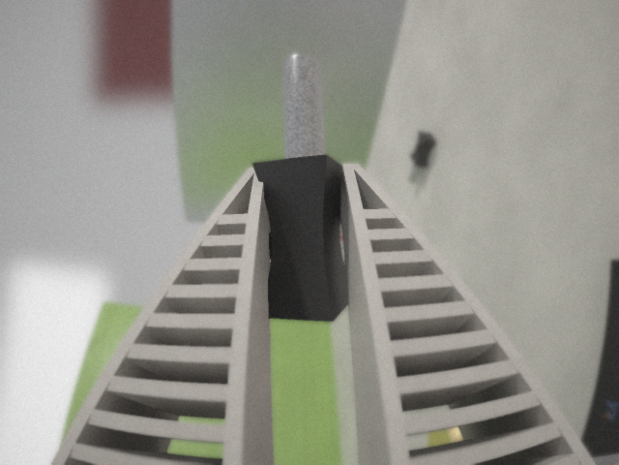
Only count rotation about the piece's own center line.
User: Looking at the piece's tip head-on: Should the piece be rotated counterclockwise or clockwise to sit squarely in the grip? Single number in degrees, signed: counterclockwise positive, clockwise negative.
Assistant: 18
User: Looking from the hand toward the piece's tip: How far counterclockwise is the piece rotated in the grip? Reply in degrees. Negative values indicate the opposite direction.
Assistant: 18
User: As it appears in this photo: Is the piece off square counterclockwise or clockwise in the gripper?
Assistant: Counterclockwise
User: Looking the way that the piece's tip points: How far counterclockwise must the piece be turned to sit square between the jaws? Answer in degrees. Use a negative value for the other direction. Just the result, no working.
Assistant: -18
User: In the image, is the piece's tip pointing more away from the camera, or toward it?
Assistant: Away
